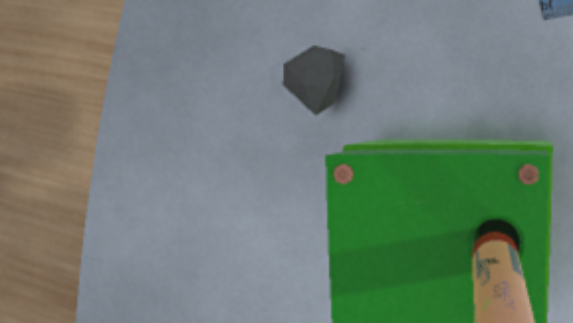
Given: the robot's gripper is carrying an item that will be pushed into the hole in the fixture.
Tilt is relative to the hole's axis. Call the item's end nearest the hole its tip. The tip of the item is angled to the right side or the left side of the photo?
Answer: It is angled to the left side.
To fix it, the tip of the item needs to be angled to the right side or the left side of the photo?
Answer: It needs to be angled to the right side.
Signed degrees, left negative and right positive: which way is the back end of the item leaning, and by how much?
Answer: +5°
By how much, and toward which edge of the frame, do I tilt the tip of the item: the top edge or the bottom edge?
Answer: 6° toward the bottom edge
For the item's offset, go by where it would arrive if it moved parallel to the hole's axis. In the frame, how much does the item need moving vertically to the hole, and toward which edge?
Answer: 2 mm, toward the top edge
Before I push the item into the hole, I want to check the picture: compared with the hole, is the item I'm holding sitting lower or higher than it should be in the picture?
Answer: lower
